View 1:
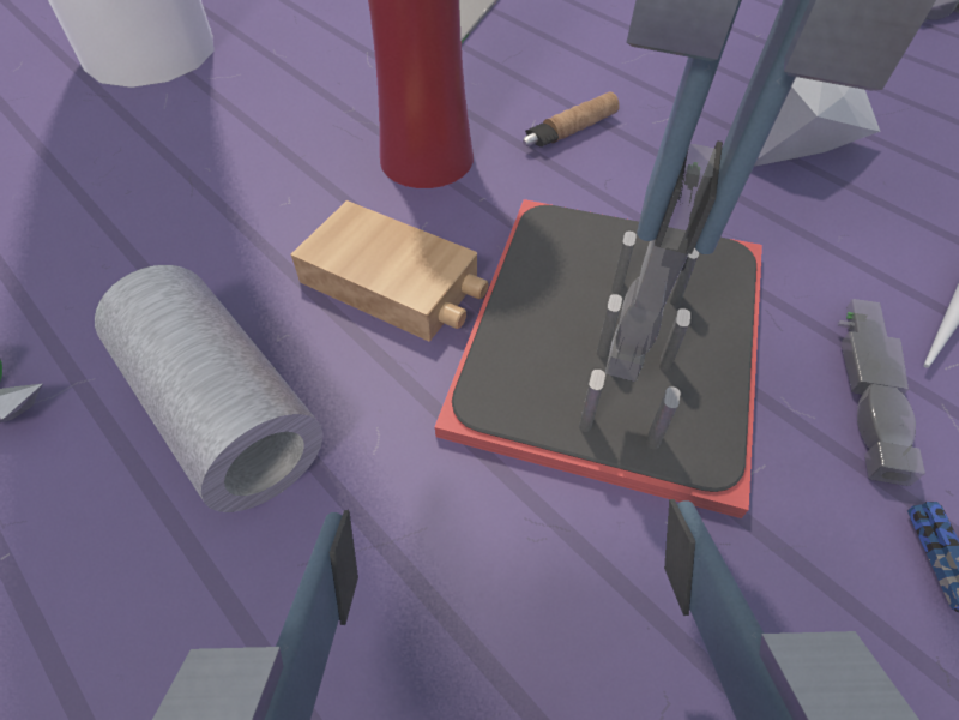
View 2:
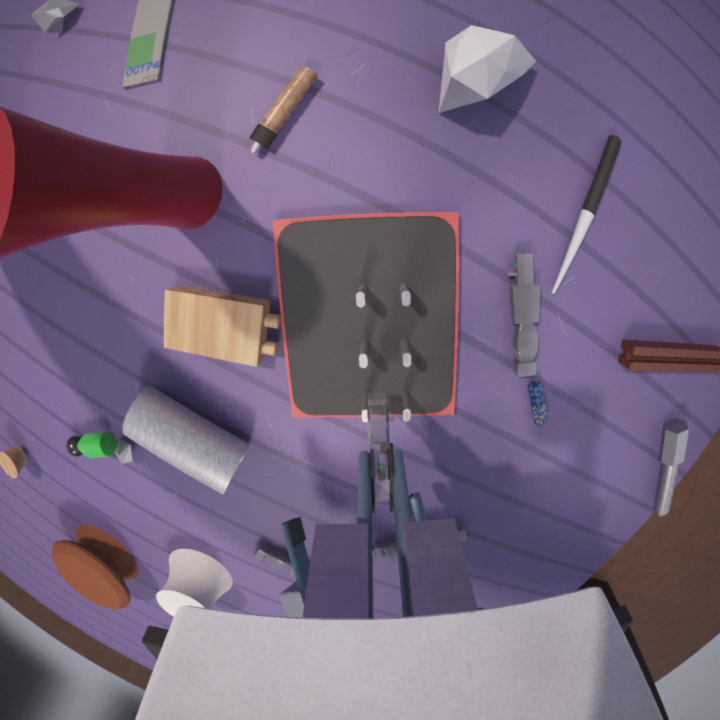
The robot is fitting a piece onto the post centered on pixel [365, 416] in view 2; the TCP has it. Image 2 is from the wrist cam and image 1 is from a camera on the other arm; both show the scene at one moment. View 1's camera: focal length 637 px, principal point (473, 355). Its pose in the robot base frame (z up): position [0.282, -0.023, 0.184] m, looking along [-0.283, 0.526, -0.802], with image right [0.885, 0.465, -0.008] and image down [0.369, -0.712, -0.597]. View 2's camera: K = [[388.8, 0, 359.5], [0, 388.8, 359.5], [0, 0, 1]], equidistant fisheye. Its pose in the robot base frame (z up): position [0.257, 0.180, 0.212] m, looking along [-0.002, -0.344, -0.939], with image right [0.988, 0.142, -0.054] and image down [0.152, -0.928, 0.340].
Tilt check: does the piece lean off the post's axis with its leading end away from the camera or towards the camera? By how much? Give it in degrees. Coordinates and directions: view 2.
0°
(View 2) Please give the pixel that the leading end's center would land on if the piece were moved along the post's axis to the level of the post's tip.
(377, 402)
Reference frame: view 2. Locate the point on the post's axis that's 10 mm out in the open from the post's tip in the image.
(364, 425)
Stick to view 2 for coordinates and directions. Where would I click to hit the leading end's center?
(377, 403)
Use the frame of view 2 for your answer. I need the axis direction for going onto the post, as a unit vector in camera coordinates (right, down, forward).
[0.05, -0.34, 0.94]
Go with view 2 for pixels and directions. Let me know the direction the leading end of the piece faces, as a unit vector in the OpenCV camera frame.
[0.01, -0.34, 0.94]
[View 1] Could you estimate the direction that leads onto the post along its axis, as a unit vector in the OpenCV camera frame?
[0.01, 0.60, 0.80]
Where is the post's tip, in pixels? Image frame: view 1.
(597, 379)
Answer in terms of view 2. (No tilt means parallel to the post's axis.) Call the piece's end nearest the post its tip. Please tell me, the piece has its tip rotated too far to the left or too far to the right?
Too far to the left.
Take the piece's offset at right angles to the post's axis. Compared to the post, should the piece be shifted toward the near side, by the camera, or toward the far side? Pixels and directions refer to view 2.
Toward the far side, 8.3 mm.
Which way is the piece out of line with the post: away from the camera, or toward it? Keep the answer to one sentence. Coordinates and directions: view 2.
It is out of line toward the camera.
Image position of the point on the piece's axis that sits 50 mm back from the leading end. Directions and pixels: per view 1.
(672, 234)
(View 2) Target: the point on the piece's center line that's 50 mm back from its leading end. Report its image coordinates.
(380, 458)
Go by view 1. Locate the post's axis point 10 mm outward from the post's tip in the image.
(602, 358)
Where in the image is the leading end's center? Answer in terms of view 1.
(623, 361)
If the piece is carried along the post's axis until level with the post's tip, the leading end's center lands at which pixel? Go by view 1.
(623, 363)
